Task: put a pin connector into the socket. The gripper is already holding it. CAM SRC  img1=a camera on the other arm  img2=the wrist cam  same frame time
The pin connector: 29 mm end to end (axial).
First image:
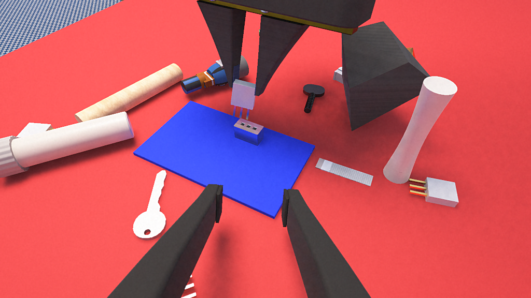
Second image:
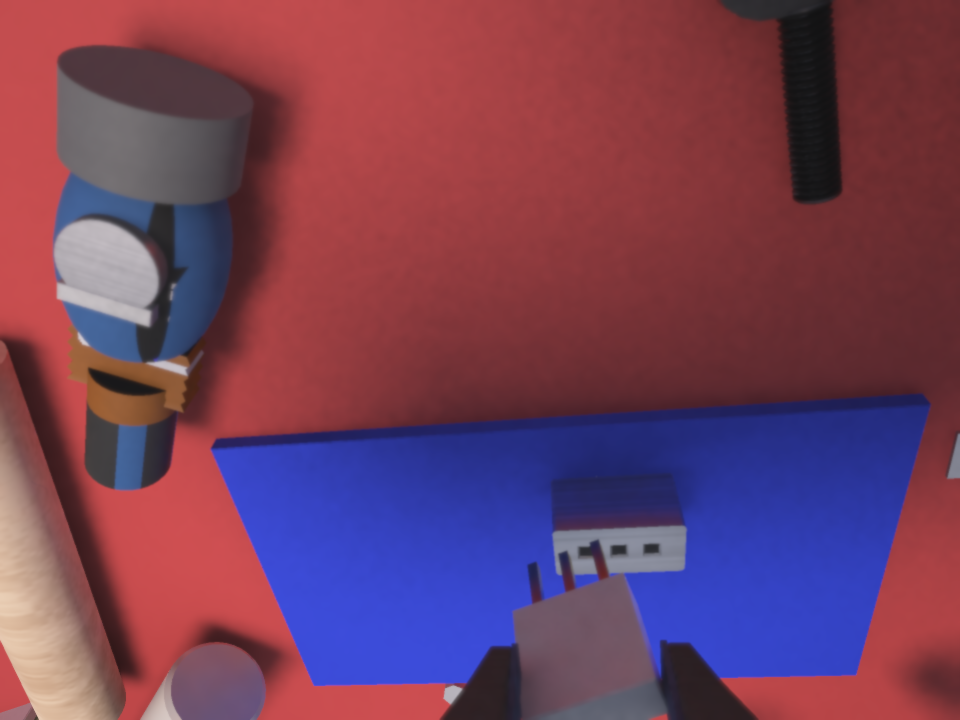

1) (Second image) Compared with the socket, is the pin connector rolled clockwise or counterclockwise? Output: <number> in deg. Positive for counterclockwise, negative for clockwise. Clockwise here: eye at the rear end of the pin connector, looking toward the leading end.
16
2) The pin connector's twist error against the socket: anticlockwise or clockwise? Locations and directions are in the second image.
The twist error is anticlockwise.
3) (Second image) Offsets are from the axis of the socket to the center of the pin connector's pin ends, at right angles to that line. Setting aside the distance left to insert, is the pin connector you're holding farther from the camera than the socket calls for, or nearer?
Nearer
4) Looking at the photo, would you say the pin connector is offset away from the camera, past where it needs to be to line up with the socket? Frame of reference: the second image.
No
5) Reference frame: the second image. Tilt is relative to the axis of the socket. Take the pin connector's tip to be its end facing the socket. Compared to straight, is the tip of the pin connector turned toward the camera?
No
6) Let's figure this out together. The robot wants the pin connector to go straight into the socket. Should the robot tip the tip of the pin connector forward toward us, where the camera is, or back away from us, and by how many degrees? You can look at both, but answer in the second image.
Forward toward us, 9 degrees.
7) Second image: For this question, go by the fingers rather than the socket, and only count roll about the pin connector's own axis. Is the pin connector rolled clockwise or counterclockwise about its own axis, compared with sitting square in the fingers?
Counterclockwise
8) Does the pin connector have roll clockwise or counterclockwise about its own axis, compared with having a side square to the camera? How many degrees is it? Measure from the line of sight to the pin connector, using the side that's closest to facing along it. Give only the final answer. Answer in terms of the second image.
12° counterclockwise
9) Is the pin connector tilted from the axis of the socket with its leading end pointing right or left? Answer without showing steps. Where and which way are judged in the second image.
Left
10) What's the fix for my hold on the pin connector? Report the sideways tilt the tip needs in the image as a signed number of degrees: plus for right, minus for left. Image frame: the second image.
6°
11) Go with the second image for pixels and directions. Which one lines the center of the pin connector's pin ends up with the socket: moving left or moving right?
Right
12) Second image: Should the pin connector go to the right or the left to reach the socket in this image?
The right
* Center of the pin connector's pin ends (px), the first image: [240, 117]
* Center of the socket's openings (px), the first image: [248, 126]
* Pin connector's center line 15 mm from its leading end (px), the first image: [243, 100]
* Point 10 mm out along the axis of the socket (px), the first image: [248, 115]
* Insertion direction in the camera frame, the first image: [-0.01, 0.69, 0.73]
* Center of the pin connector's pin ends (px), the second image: [564, 555]
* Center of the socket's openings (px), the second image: [619, 551]
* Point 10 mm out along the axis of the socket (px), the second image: [626, 604]
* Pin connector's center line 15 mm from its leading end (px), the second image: [579, 628]
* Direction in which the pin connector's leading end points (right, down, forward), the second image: [-0.02, -0.40, 0.92]
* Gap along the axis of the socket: 3.0 mm
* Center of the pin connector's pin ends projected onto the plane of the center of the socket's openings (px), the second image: [563, 540]
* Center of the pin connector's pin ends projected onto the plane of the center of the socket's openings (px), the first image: [240, 120]
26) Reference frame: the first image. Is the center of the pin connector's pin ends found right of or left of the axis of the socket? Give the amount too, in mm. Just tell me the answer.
5.7 mm left
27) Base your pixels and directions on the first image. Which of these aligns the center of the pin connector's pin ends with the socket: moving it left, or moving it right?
Right
